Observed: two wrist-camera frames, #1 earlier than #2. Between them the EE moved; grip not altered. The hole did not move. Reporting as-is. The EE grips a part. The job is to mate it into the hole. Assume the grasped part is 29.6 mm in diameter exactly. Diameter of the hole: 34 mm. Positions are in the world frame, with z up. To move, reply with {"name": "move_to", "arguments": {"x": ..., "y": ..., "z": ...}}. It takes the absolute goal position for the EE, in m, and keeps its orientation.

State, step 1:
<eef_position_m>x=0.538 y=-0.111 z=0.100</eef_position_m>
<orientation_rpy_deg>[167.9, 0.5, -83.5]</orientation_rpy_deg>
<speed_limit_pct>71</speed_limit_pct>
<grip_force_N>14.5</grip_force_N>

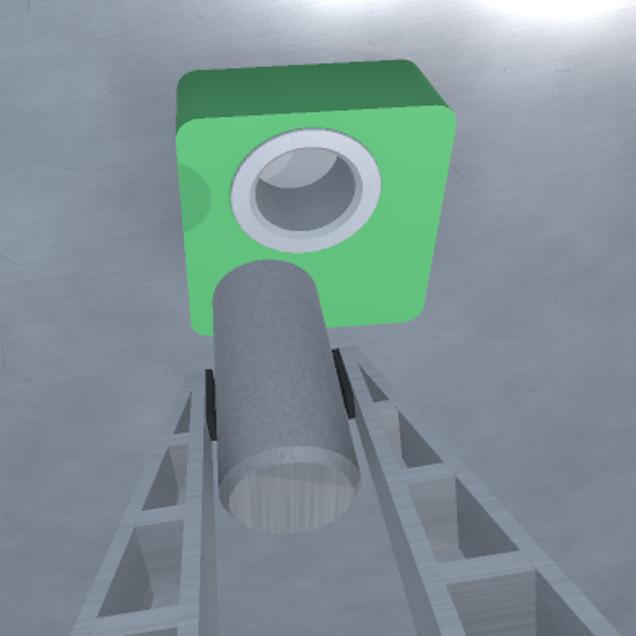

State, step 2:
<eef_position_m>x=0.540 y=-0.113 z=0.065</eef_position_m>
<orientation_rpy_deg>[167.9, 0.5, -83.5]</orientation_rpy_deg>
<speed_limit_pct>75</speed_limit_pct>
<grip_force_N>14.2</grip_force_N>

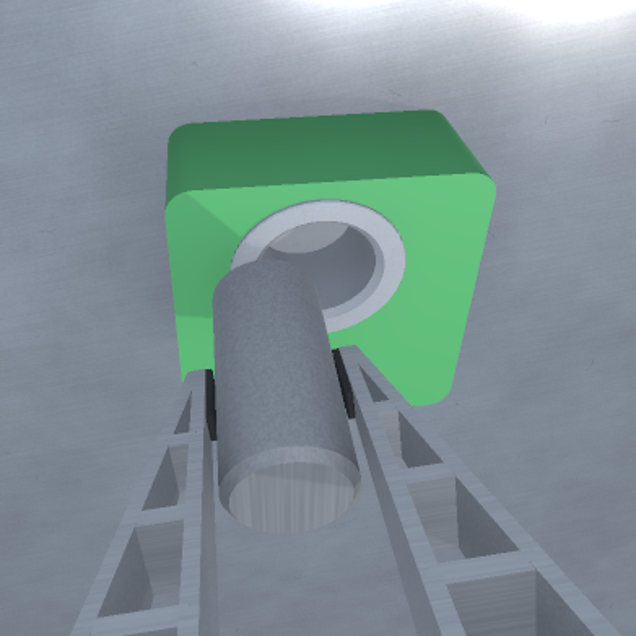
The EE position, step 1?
x=0.538 y=-0.111 z=0.100
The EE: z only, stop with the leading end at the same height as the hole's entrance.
{"name": "move_to", "arguments": {"x": 0.540, "y": -0.113, "z": 0.062}}
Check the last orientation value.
[167.9, 0.5, -83.5]
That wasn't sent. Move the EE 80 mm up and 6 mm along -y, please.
{"name": "move_to", "arguments": {"x": 0.540, "y": -0.119, "z": 0.145}}
